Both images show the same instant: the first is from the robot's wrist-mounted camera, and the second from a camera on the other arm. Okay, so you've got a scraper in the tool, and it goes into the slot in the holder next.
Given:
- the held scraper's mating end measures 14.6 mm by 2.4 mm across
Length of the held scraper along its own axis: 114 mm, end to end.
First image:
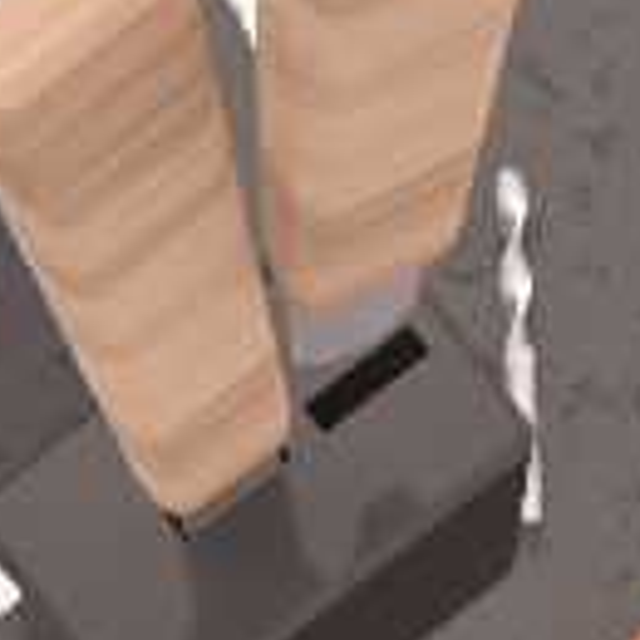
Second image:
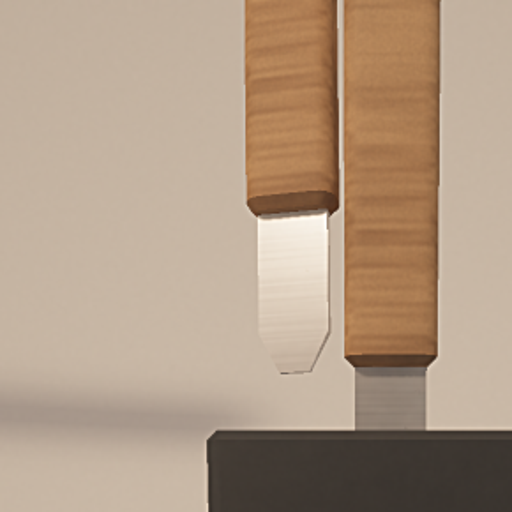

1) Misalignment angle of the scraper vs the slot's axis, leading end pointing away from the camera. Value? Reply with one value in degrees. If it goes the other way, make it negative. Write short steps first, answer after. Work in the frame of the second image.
Leading end at (295, 372)
50 mm back along its center line: (292, 131)
If it were straight, that would be at (292, 115)
The difference has a component of 13.8 px away from the camera
At about 2.14 px/mm, that's 13.8 / 2.14 = 6.4 mm
Its tail end leans asin(6.4 / 50) = 7° that way, so its leading end points towards the camera
Answer: -7
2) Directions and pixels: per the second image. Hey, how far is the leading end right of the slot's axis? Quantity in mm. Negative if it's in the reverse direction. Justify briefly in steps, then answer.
Leading end at (295, 372), slot at (286, 432)
Gap along the axis ≈ 12.2 mm
Pushed straight in, it lands at (295, 432)
Its miss has a component of 9.8 px right
Scale that way ≈ 4.87 px/mm
Offset = 9.8 / 4.87 = 2.0 mm
Answer: 2.0
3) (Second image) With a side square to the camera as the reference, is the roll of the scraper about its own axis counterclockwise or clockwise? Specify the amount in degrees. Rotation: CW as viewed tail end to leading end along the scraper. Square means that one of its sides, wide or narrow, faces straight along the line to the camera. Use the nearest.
clockwise, 15°
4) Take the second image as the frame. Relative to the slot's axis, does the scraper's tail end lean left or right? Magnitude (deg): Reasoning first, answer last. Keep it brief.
Leading end at (295, 372)
50 mm back along its center line: (292, 131)
If it were straight, that would be at (292, 115)
The difference has a component of 0.1 px left
At about 4.97 px/mm, that's 0.1 / 4.97 = 0.0 mm
Its tail end leans asin(0.0 / 50) = 0° that way
Answer: 0°
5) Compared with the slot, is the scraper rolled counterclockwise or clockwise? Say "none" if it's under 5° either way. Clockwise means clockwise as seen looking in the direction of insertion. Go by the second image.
clockwise
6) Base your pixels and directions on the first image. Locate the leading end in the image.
(348, 348)
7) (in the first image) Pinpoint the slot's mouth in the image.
(366, 379)
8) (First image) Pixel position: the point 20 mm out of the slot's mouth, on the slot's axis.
(358, 306)
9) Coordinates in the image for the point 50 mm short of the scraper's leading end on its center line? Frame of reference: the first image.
(369, 161)
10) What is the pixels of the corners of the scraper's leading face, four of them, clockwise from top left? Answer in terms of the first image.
(322, 355), (370, 330), (375, 340), (326, 365)
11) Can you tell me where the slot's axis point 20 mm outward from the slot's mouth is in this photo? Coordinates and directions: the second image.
(284, 333)
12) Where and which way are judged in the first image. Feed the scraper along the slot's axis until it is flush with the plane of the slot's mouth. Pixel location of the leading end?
(353, 389)
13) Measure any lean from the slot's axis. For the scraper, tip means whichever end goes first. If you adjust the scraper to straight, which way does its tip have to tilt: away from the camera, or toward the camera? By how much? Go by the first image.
Toward the camera, 6 degrees
